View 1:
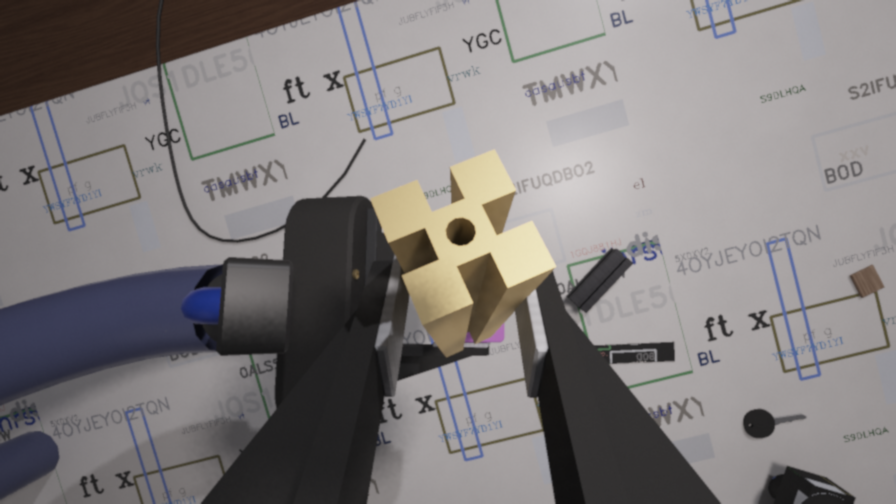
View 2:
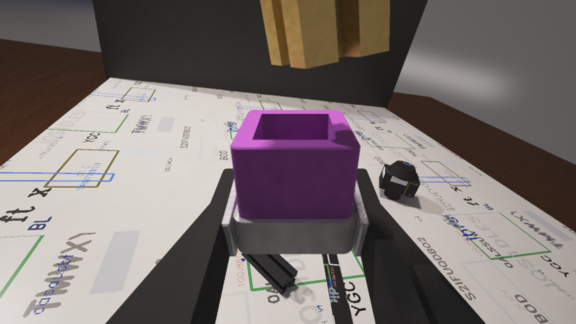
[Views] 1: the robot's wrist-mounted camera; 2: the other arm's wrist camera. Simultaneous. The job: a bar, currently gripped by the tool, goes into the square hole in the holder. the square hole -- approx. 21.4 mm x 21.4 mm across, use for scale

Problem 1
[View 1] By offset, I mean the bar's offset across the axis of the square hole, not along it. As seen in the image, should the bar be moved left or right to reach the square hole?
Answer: Right

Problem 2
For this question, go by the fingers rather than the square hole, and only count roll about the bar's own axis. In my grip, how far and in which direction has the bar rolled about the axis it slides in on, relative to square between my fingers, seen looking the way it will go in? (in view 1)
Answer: 24.0° counterclockwise

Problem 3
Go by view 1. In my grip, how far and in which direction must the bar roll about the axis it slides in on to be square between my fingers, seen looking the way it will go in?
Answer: 24.0° clockwise

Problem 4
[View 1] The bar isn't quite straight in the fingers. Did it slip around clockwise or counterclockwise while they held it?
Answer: It slipped around counterclockwise, 24.0 degrees.

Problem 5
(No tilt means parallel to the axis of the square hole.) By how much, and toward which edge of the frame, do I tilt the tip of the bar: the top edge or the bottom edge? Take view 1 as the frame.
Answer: 8.5° toward the top edge

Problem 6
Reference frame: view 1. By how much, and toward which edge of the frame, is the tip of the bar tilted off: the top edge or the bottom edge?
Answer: 8.5° toward the bottom edge

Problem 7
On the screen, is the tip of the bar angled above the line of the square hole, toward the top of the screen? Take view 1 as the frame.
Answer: No

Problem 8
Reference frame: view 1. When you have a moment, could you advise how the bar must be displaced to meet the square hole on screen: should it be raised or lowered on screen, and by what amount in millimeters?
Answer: Raised, 7 mm

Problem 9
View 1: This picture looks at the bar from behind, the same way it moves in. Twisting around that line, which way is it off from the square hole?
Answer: Counterclockwise.

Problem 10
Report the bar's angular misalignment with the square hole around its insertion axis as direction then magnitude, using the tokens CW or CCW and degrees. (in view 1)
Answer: CCW 23.9
